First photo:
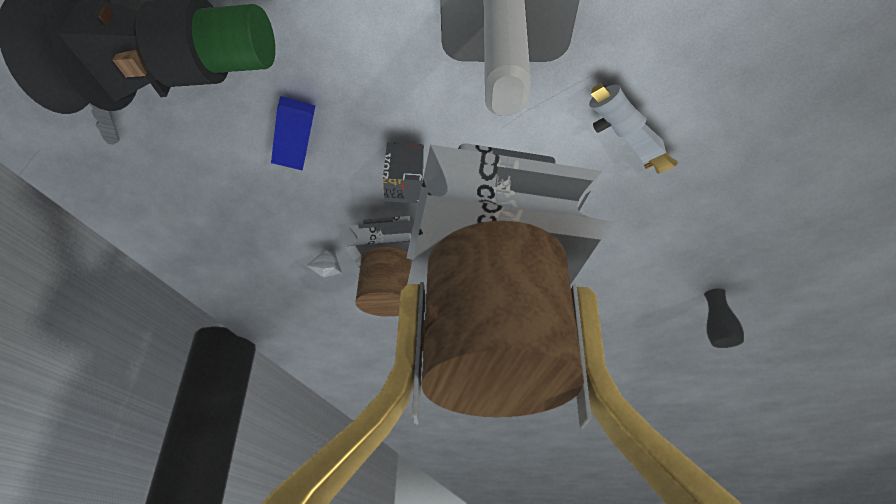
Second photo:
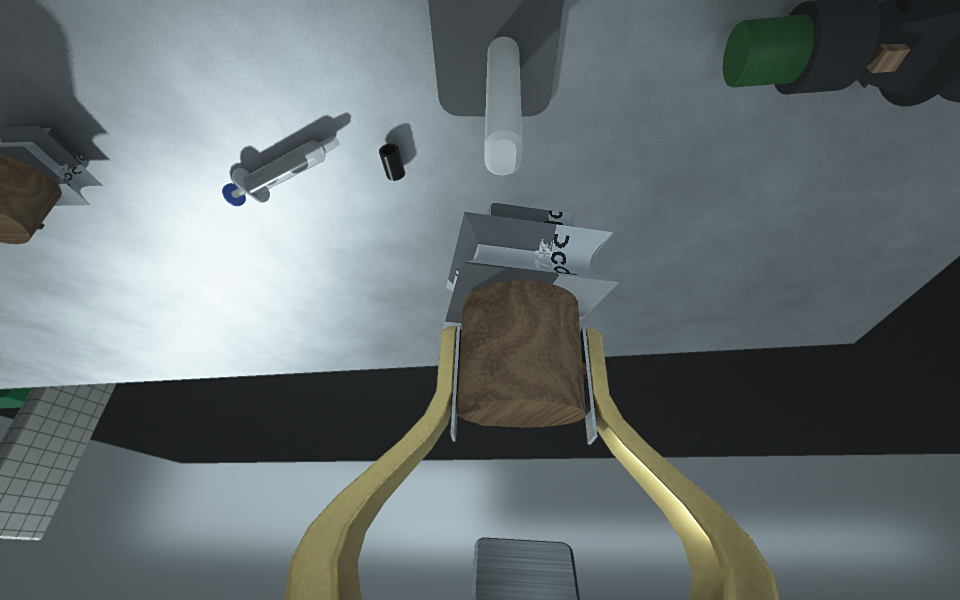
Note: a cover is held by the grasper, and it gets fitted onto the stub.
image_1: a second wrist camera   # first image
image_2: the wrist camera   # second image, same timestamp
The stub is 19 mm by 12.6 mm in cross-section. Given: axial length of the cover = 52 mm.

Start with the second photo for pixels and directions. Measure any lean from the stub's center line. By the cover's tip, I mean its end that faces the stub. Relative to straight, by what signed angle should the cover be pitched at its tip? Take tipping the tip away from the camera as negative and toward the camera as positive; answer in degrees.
-5°
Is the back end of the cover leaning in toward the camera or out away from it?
away
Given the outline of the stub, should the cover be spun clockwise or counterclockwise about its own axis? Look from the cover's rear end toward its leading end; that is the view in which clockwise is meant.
Counterclockwise
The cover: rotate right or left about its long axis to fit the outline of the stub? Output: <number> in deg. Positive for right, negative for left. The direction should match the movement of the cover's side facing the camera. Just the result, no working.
-11
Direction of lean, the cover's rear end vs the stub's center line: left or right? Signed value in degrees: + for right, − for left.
-1
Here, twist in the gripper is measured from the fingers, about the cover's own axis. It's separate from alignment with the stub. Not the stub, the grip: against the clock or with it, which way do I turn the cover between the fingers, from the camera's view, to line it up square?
against
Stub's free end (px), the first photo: [507, 96]
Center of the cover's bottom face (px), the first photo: [493, 192]
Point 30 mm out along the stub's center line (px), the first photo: [511, 178]
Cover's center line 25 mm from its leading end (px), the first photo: [496, 274]
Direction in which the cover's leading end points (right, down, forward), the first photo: [0.02, -0.80, 0.60]
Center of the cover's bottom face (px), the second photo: [519, 237]
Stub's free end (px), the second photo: [503, 158]
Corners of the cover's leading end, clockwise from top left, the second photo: [490, 201], [575, 213], [542, 267], [472, 258]
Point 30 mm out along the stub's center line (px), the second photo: [503, 226]
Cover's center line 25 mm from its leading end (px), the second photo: [519, 315]
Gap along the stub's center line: 34.5 mm
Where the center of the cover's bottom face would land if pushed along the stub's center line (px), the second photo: [517, 158]
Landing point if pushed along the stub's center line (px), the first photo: [491, 96]
